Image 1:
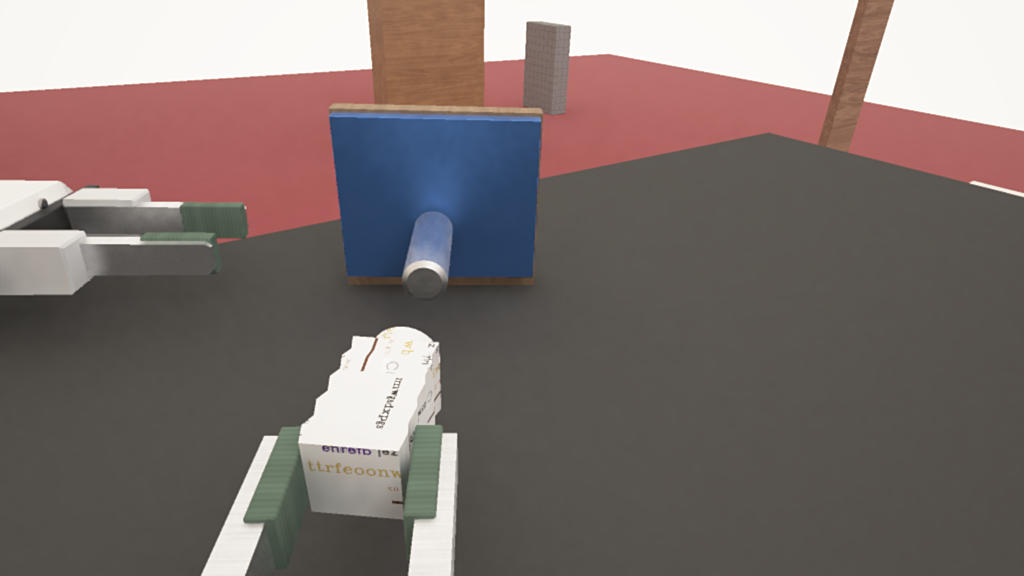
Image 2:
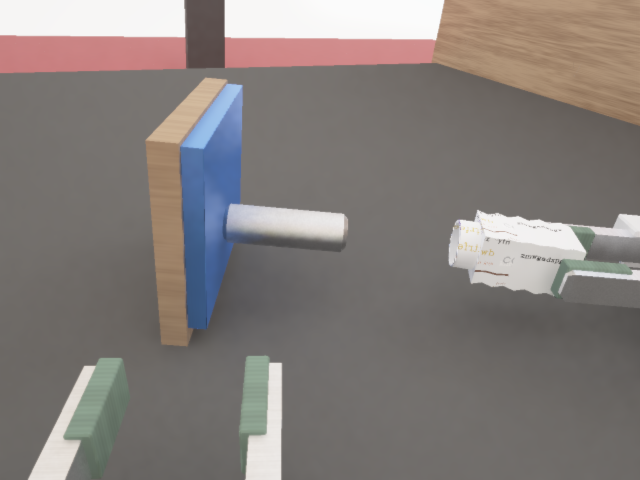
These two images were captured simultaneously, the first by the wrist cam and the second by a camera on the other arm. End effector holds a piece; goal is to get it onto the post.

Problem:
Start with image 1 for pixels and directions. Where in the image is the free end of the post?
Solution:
(424, 283)

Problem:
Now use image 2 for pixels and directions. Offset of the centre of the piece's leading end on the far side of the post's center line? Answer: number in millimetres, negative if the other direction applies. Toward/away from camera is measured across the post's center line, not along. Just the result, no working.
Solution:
-2.2

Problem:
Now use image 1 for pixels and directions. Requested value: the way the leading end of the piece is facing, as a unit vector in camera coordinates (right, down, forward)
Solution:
[0.07, -0.48, 0.88]

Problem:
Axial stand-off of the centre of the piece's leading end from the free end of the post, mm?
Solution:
50.0 mm

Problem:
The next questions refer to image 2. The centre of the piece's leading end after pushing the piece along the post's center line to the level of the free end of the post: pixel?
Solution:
(346, 233)

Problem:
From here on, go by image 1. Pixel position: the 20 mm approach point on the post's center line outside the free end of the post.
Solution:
(420, 309)

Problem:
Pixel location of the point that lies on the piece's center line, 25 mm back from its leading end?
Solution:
(384, 408)

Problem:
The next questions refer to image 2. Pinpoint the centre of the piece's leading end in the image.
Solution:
(454, 242)

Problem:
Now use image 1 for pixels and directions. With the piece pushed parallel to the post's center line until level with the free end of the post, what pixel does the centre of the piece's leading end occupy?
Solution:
(419, 280)

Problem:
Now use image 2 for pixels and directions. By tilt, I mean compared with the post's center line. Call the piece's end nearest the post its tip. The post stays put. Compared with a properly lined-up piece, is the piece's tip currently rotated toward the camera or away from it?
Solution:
The tip is rotated 7° away from the camera.

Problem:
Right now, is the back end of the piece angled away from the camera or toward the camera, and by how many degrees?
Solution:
Toward the camera, 7 degrees

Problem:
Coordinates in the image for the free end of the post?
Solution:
(346, 233)

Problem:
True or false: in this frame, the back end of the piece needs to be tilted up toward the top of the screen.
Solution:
True

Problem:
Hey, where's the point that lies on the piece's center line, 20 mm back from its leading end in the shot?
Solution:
(498, 249)

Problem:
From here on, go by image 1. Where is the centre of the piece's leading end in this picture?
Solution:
(405, 355)
